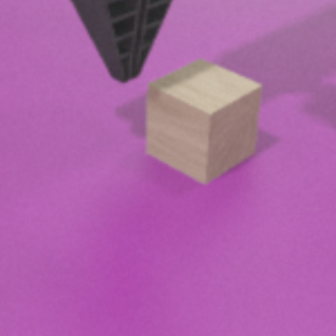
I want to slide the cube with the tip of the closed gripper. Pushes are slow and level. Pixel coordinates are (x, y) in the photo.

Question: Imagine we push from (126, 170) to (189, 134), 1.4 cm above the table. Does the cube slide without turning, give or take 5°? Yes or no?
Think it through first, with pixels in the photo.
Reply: In the photo, it goes mostly right.
The center of mass is at (203, 119). Projected to the push's height, it's at (202, 126).
The push's line passes through the center of mass.
Pushing right, through the center of mass, slides it with almost no turn.
Answer: Yes
